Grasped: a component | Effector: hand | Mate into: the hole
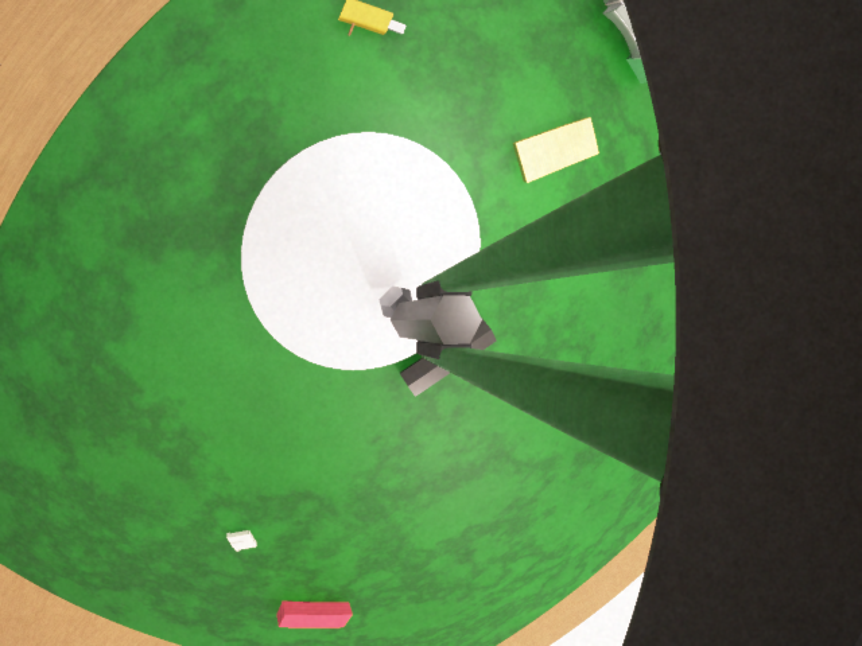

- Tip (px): (408, 320)
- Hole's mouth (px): (396, 303)
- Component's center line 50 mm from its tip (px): (447, 319)
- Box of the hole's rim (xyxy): [379, 286, 413, 319]
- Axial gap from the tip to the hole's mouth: 15 mm
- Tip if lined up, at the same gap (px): (405, 314)
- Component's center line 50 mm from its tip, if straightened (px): (451, 372)
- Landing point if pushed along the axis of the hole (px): (399, 308)
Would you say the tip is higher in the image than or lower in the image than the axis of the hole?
Lower
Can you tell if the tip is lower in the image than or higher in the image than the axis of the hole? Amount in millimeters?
Lower, 3 mm
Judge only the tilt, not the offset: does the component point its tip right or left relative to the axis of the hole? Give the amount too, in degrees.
Right, 1°
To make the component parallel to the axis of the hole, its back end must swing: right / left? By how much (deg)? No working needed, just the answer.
Right, 1°
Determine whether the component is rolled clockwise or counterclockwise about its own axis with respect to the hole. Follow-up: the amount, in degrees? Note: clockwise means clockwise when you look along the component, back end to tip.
Counterclockwise, 11°
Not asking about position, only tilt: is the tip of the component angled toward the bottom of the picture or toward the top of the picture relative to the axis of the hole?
Down
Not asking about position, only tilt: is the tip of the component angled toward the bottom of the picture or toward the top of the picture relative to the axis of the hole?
Down
